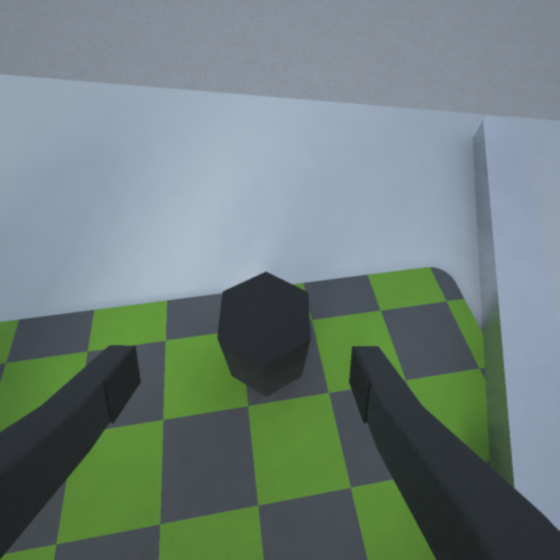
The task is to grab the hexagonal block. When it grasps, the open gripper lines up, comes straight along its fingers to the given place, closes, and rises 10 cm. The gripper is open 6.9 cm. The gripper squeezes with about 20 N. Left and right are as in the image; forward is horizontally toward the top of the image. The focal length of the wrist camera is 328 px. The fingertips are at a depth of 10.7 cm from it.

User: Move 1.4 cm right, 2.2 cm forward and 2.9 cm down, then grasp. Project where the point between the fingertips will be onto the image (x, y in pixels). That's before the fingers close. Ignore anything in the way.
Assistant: (285, 337)

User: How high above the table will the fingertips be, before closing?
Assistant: 0.9 cm

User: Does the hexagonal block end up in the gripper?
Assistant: Yes.

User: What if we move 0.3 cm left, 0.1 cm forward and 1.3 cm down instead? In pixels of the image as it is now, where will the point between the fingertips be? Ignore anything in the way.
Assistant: (238, 372)

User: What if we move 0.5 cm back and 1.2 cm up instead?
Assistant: (240, 368)

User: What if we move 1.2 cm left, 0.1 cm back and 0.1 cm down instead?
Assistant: (208, 369)
